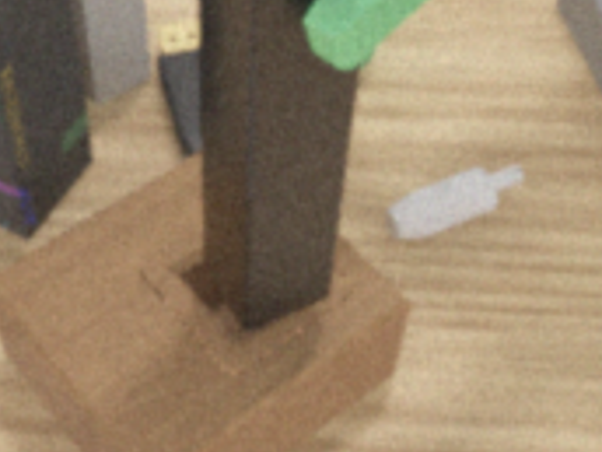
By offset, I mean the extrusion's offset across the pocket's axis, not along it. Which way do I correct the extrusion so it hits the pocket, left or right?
left
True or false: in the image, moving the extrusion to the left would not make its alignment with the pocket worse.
True
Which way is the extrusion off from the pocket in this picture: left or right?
right
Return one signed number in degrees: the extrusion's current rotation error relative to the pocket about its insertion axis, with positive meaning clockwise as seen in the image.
11
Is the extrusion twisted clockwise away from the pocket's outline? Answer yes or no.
Yes
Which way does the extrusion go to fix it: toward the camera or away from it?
Away from the camera, 4 mm.
